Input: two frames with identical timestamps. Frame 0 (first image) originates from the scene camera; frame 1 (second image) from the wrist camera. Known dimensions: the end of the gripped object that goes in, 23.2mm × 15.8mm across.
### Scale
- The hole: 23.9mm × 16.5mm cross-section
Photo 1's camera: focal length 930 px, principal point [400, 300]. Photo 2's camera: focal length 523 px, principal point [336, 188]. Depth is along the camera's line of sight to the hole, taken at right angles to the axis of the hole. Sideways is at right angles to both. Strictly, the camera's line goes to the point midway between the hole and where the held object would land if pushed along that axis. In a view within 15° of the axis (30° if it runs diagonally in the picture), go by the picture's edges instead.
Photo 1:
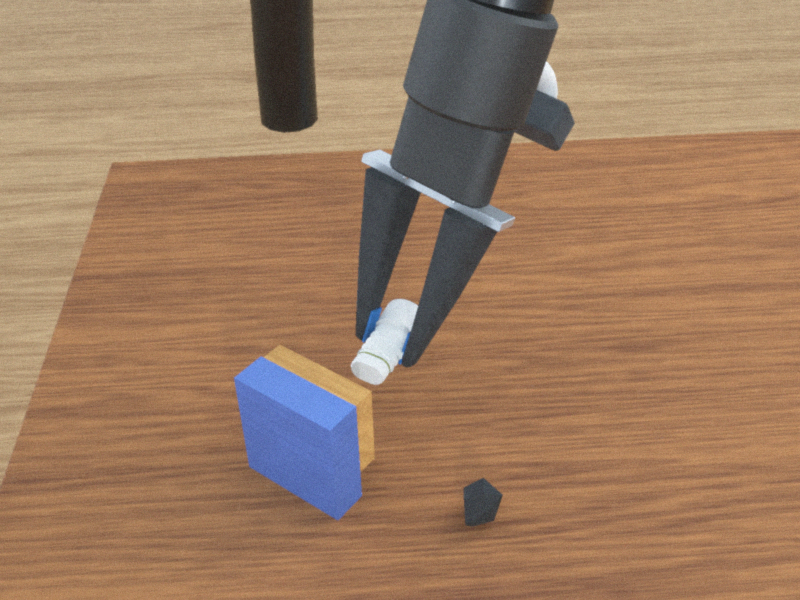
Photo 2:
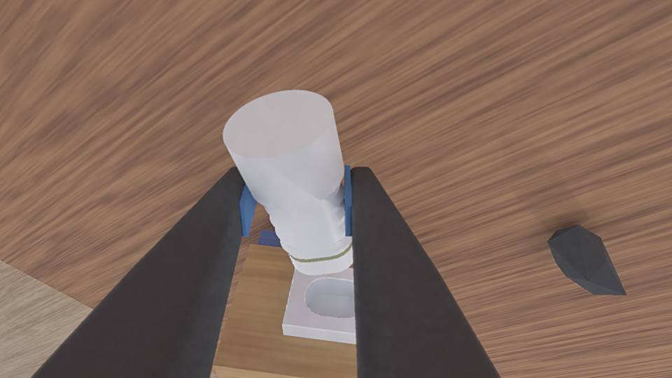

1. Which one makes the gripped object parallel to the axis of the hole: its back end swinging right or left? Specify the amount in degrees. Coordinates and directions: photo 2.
right, 12°

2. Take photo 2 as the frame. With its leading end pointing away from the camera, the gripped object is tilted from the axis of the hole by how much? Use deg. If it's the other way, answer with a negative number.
-2

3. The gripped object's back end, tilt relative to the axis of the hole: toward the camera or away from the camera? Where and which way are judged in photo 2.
away

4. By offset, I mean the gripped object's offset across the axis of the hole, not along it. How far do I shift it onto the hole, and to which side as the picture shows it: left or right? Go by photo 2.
3.6 mm to the right

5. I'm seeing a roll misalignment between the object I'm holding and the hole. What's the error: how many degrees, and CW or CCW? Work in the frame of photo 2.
8° CCW

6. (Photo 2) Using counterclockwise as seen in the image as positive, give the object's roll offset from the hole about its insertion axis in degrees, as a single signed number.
8

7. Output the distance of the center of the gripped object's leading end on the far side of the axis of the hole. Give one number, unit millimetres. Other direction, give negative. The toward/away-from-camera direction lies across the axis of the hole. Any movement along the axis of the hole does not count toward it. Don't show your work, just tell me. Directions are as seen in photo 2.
0.4

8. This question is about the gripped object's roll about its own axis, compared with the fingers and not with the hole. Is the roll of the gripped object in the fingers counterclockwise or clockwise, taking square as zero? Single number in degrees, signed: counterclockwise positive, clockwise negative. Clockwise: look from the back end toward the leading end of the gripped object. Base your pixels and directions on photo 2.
0
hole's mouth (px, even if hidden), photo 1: [344, 400]
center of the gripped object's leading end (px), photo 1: [366, 373]
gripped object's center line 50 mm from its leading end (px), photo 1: [400, 326]
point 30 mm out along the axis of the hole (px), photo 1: [374, 373]
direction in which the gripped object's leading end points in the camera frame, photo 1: [-0.42, 0.57, -0.71]
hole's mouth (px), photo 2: [335, 297]
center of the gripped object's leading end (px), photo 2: [325, 256]
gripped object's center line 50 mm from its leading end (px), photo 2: [288, 152]
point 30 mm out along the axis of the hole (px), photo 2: [335, 252]
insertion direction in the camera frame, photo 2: [0.00, 0.67, 0.74]
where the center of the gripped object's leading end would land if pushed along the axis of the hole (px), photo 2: [326, 296]
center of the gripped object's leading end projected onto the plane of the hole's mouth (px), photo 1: [339, 398]

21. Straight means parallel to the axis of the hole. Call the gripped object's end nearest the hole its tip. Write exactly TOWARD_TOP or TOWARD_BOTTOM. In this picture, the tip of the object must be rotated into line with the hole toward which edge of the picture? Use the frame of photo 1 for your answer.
TOWARD_TOP

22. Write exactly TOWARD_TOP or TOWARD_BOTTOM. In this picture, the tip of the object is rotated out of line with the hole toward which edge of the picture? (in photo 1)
TOWARD_BOTTOM
